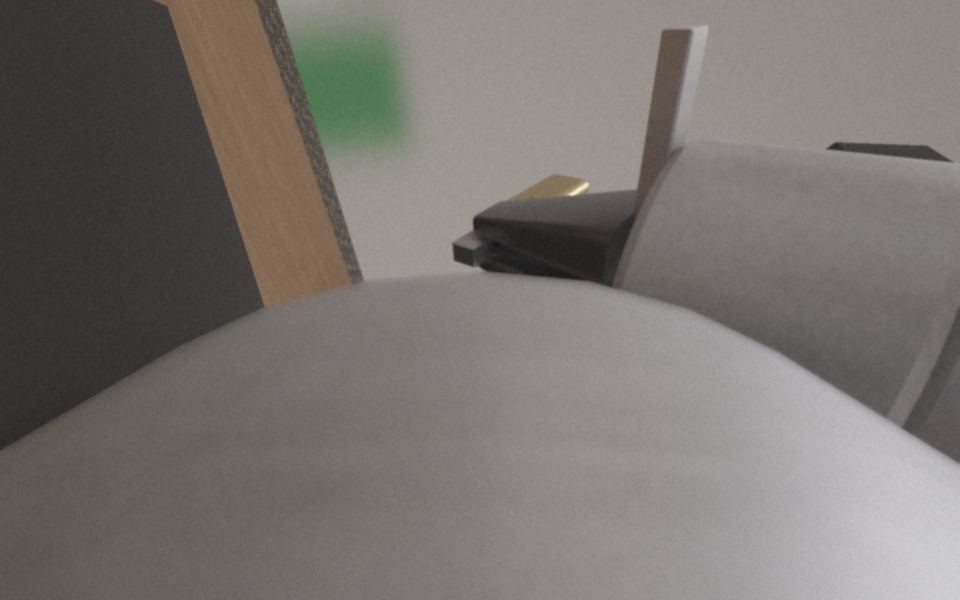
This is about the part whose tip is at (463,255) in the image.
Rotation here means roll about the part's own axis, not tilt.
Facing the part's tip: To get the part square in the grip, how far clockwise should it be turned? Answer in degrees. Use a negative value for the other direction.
0
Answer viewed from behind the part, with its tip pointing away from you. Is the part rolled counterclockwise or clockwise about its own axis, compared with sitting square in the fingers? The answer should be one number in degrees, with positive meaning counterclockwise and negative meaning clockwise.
0
